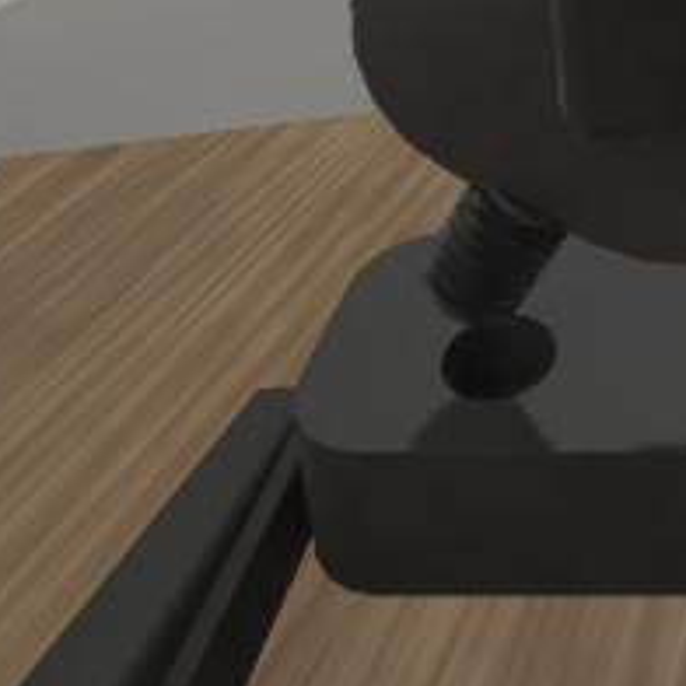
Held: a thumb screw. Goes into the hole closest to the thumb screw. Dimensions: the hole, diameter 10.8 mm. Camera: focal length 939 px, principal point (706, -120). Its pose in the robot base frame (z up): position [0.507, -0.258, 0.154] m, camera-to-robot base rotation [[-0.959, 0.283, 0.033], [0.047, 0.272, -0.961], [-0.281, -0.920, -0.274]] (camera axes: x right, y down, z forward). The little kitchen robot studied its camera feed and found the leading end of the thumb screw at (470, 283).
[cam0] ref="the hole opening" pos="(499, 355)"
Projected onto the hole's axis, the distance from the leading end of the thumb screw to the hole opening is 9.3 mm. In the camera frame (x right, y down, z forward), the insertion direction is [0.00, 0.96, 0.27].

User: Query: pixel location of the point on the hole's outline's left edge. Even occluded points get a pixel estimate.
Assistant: (440, 367)

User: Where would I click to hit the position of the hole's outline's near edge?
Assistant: (503, 399)

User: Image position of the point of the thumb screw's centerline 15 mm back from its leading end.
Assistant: (547, 161)

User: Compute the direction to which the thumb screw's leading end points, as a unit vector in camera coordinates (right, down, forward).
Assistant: [-0.51, 0.82, 0.26]

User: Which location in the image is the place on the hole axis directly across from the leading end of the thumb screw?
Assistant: (493, 271)

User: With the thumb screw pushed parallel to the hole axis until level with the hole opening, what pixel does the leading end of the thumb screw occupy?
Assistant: (476, 368)

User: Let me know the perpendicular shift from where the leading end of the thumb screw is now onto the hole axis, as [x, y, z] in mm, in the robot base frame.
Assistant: [-1.8, -1.5, -0.5]

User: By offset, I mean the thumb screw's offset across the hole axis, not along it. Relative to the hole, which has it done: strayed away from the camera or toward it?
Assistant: toward

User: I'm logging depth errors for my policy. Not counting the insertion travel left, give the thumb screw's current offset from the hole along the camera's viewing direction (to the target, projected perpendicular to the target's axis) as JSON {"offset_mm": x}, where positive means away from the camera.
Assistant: {"offset_mm": -1}

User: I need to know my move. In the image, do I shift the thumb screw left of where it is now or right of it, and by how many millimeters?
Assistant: Right of it, 2 mm

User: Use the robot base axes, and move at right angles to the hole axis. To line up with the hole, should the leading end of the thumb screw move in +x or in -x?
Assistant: -x

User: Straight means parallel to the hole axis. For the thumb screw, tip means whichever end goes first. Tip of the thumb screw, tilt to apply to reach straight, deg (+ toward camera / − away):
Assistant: 11°

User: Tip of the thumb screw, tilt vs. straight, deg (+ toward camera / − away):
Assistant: -11°
